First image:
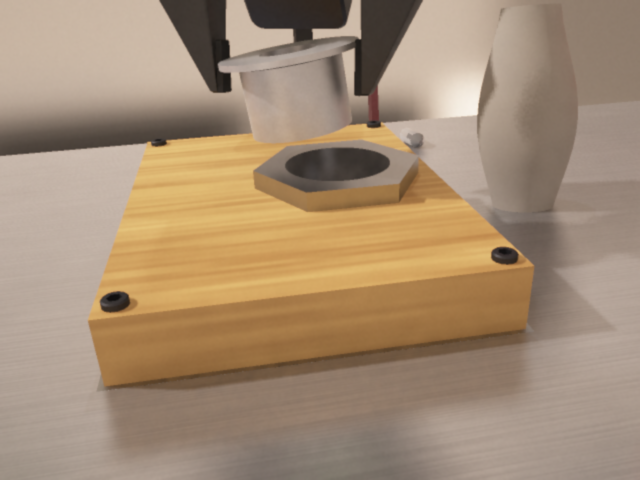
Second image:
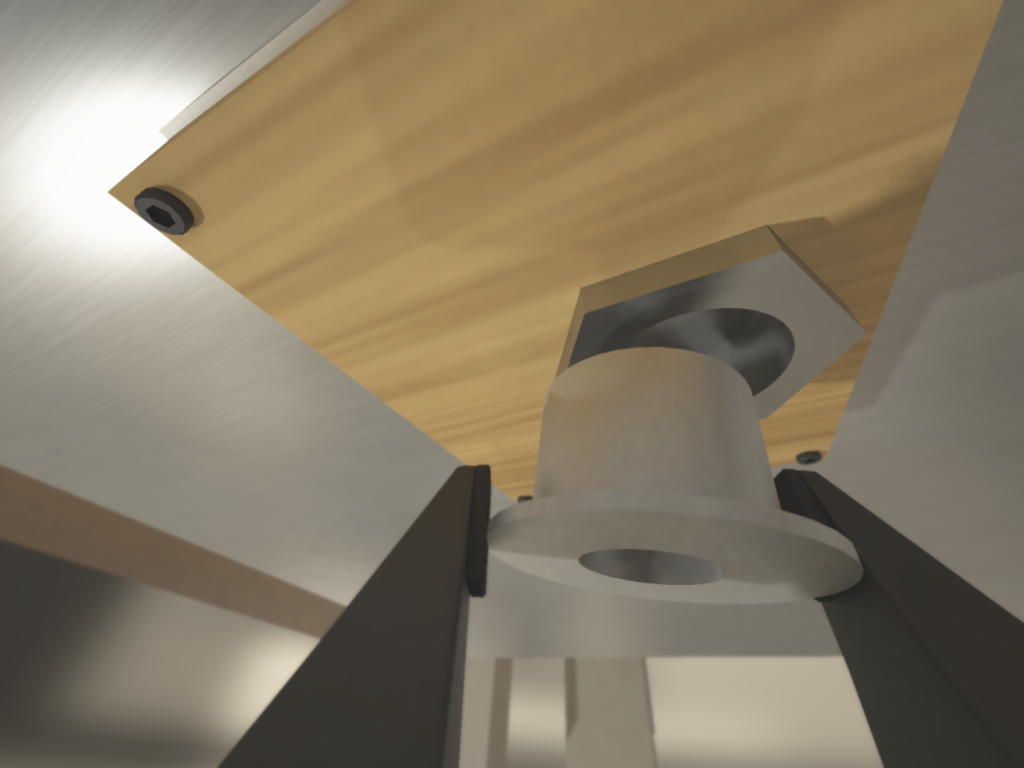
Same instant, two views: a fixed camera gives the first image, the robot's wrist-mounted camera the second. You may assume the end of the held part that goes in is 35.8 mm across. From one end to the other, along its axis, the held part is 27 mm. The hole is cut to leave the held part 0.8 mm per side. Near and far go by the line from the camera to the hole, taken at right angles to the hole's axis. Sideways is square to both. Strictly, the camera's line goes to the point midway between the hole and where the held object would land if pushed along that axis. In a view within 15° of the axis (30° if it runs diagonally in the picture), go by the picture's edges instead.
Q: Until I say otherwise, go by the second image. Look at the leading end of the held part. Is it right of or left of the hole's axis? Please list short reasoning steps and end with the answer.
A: Leading end at [640, 411], hole at [690, 374]
Gap along the axis ≈ 11.3 mm
Pushed straight in, it lands at [630, 363]
Its miss has a component of 55.5 px left
Scale that way ≈ 5.22 px/mm
Offset = 55.5 / 5.22 = 10.6 mm
So: left
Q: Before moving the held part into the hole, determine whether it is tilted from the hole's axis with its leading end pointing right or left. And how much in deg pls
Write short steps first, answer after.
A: Leading end at [640, 411]
20 mm back along its center line: [646, 520]
If it were straight, that would be at [664, 521]
The difference has a component of 16.7 px left
At about 6.71 px/mm, that's 16.7 / 6.71 = 2.5 mm
Its rear end leans asin(2.5 / 20) = 7° that way, so its leading end points right
So: right, 7°
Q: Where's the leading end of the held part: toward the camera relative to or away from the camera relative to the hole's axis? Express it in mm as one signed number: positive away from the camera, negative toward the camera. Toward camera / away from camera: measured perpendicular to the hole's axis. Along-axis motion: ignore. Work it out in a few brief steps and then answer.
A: The second image: leading end at [640, 411], hole at [690, 374]
The first image: leading end at [302, 127], hole at [337, 162]
Let g be the gap along the axis, d the offset away from the second image's camera, and s the offset to the right in the second image
s ≈ -10.6 mm
In the second image it looks 4.1 mm out along the axis: 0.83 g + 0.56 d + 0.04 s = 4.1
In the first image it looks 12.8 mm out along the axis: 0.95 g - 0.31 d + 0.06 s = 12.8
Solving: g = 11.3 mm, d = -8.7 mm
So: -8.7
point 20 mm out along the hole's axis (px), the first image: [335, 106]
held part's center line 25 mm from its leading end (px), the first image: [289, 56]
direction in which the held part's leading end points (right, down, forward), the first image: [0.17, 0.90, 0.40]
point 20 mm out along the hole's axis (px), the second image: [719, 463]
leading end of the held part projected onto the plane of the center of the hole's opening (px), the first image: [304, 158]
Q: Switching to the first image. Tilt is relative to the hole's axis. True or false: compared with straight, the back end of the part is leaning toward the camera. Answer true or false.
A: false
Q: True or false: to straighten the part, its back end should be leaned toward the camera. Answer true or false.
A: true
